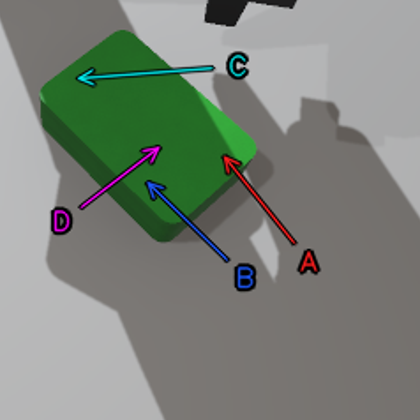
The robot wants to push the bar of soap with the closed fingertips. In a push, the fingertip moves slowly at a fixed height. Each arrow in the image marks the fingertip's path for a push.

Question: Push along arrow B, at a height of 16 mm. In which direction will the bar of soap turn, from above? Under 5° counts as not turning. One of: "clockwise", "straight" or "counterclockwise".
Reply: clockwise
